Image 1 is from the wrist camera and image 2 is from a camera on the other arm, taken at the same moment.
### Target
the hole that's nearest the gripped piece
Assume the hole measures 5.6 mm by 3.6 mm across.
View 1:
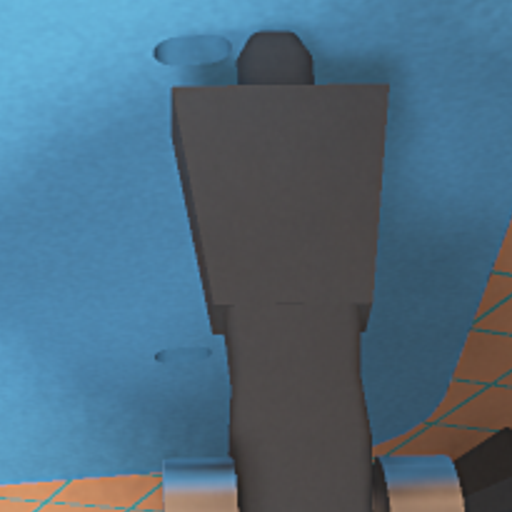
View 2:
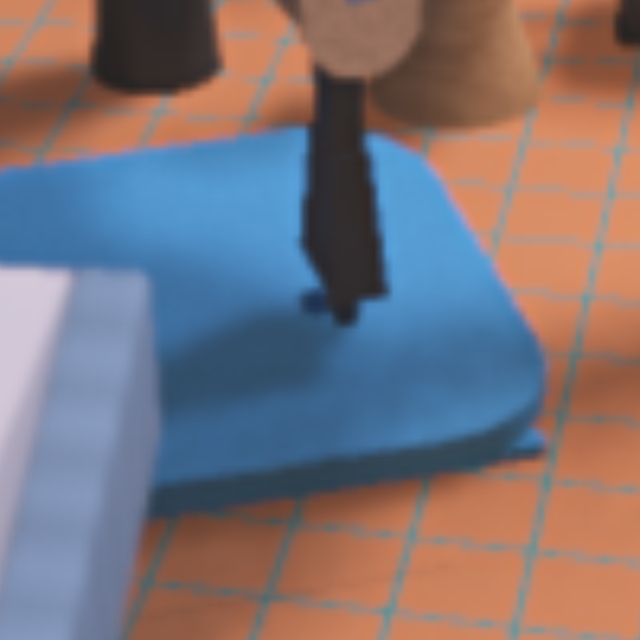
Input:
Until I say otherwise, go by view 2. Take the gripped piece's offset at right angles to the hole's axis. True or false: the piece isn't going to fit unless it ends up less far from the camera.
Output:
False

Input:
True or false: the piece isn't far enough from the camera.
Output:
True

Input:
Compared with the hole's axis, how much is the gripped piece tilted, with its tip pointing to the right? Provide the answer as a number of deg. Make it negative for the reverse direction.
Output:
+1

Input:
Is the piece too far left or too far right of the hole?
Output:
right

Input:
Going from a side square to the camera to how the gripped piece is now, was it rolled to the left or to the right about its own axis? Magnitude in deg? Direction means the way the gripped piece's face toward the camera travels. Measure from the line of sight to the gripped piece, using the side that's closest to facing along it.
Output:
Can't tell exactly from this view: somewhere between 37 degrees left and 21 degrees right. A closer look or another angle would help.

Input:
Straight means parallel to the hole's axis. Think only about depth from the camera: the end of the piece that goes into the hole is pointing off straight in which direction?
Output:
Toward the camera
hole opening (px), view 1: (192, 50)
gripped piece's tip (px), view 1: (273, 40)
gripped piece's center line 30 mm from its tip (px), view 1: (299, 445)
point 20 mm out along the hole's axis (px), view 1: (221, 303)
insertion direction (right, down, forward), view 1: [-0.08, -0.85, 0.53]
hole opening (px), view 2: (316, 302)
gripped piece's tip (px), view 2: (345, 320)
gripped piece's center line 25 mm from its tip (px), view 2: (338, 106)
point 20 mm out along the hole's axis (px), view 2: (313, 140)
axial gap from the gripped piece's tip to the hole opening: 0.8 mm
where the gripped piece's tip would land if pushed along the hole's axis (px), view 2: (345, 326)
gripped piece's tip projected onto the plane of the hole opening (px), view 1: (271, 30)

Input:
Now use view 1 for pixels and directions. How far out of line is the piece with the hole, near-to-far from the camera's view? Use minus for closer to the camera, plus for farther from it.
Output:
-1.1 mm

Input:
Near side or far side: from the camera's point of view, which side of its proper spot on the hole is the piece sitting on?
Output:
Near side
